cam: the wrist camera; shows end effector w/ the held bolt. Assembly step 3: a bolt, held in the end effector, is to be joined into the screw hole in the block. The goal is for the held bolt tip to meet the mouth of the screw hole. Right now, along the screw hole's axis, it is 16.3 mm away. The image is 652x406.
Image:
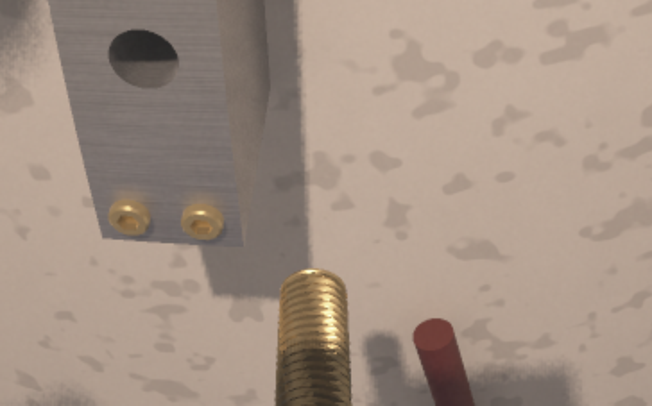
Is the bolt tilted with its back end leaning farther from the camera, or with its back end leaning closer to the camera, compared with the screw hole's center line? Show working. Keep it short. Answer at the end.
Tip at (313, 290)
10 mm back along its center line: (313, 351)
If it were straight, that would be at (308, 357)
The difference has a component of 5.9 px closer to the camera
At about 5.29 px/mm, that's 5.9 / 5.29 = 1.1 mm
Its back end leans asin(1.1 / 10) = 6° that way, so its tip points farther from the camera
Final answer: closer

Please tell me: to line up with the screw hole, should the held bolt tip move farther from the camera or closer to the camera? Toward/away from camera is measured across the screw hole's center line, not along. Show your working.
Tip at (313, 290), screw hole at (143, 59)
Gap along the axis ≈ 16.3 mm
Pushed straight in, it lands at (320, 197)
Its miss has a component of 98.6 px farther from the camera
Scale that way ≈ 5.98 px/mm
Offset = 98.6 / 5.98 = 16.5 mm
Final answer: closer

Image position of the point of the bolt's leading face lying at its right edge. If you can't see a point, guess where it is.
(345, 294)

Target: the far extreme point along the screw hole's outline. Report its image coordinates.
(139, 87)

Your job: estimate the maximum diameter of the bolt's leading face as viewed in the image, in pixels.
65 px

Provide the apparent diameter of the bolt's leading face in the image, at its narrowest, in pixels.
45 px
